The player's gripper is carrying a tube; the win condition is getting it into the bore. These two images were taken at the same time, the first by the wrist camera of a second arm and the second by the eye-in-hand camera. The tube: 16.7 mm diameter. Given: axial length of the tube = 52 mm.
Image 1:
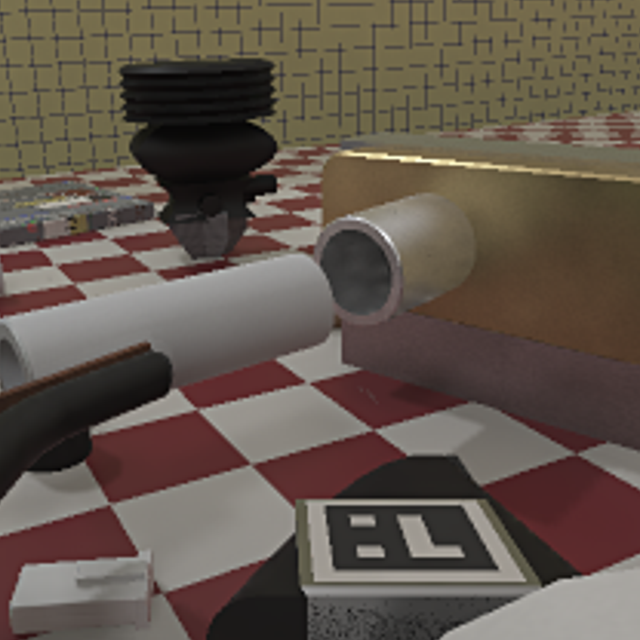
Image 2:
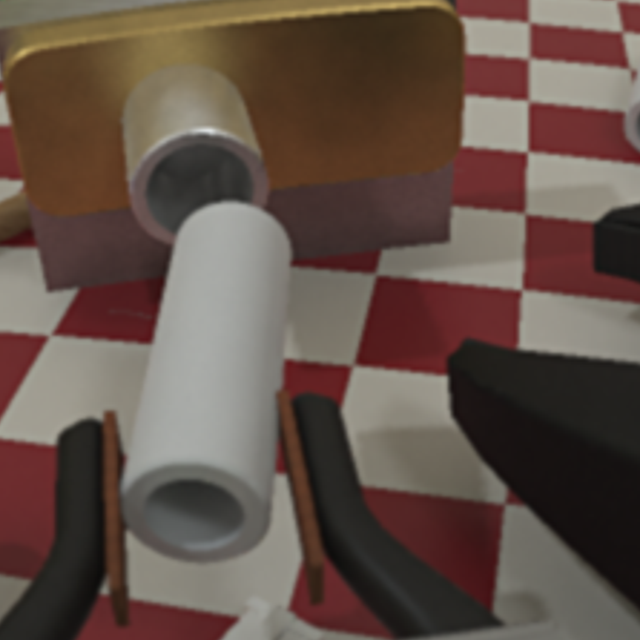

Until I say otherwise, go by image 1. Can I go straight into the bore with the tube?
No. Tilt the tube's rear end 6 deg down in the image and 10 deg toward the camera, pivoting on its leading end. Move the tube 1 mm up in the image and 3 mm away from the camera. Then guide it straight in.
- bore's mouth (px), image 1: (355, 272)
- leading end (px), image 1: (303, 300)
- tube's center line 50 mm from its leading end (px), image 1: (25, 373)
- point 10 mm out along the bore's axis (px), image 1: (322, 285)
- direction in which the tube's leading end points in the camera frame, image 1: [0.80, -0.21, 0.56]
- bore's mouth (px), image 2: (199, 192)
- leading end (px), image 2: (232, 252)
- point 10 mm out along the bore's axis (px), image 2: (206, 224)
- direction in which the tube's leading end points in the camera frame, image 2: [0.15, -0.69, 0.71]
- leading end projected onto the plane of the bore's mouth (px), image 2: (217, 189)
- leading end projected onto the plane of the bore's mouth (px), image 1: (367, 275)
